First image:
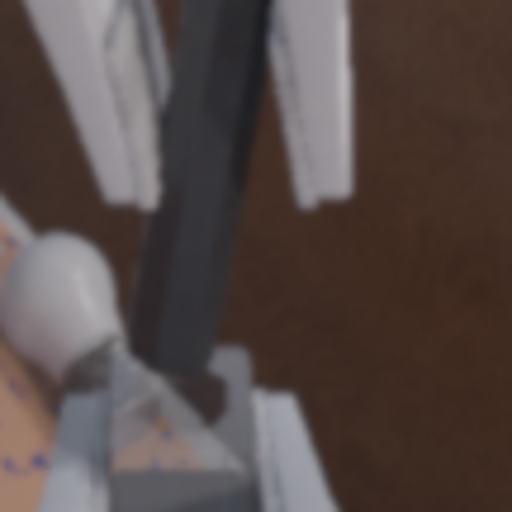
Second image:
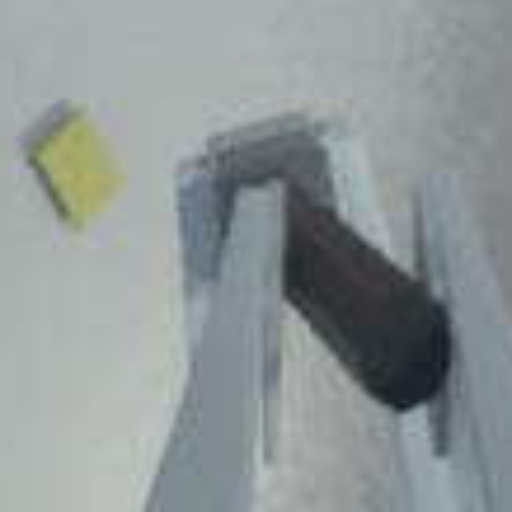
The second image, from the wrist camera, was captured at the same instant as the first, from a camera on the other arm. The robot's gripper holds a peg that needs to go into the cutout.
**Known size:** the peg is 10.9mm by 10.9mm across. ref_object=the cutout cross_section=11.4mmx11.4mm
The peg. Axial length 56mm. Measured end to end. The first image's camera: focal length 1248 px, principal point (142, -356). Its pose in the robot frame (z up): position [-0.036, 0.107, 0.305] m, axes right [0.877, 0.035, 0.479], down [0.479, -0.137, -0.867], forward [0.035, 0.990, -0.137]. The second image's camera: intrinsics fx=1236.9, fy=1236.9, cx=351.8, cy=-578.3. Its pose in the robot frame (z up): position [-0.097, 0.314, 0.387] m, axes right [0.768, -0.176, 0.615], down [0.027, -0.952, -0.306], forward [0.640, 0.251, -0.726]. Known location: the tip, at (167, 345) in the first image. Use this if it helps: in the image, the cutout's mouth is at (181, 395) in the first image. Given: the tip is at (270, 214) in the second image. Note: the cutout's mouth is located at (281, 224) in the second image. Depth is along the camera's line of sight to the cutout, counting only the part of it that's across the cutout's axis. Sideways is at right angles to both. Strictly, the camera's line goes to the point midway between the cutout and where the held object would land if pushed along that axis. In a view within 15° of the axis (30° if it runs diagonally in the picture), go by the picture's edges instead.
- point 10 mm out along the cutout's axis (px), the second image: (289, 247)
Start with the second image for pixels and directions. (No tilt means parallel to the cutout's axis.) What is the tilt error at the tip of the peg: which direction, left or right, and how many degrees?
Left, 9°
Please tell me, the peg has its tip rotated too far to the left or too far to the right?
Too far to the left.
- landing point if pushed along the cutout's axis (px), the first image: (167, 377)
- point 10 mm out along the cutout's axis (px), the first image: (181, 321)
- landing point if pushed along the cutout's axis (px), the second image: (267, 204)
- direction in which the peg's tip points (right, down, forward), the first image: [-0.16, 0.98, 0.13]
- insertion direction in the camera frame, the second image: [-0.17, 0.28, 0.94]
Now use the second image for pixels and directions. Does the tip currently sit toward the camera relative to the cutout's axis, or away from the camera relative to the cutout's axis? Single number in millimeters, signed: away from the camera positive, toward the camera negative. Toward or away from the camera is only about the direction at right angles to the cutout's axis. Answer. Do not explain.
-3.5
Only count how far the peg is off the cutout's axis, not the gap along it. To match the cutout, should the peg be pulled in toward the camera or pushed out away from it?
Pushed out
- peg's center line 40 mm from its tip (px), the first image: (223, 47)
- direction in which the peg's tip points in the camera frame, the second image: [-0.33, 0.31, 0.89]
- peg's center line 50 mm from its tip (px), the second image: (389, 331)
